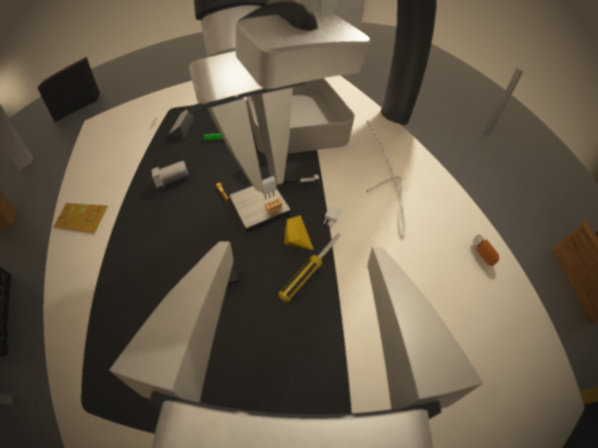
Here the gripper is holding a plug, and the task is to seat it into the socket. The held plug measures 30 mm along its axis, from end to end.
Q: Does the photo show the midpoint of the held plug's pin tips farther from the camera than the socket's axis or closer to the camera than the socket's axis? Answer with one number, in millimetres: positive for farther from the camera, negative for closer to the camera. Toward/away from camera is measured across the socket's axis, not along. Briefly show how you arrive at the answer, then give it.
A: Tip at [269, 197], socket at [273, 203]
Gap along the axis ≈ 10.6 mm
Pushed straight in, it lands at [270, 203]
Its miss has a component of 0.3 px farther from the camera
Scale that way ≈ 0.65 px/mm
Offset = 0.3 / 0.65 = 0.5 mm
=> +0.5

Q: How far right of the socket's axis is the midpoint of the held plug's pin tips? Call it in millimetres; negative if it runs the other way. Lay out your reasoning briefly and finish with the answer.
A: Tip at [269, 197], socket at [273, 203]
Gap along the axis ≈ 10.6 mm
Pushed straight in, it lands at [270, 203]
Its miss has a component of 3.4 px left
Scale that way ≈ 0.83 px/mm
Offset = 3.4 / 0.83 = 4.1 mm
=> -4.1
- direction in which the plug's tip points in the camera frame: [-0.02, 0.54, 0.84]
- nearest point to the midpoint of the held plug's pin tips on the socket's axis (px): [273, 197]
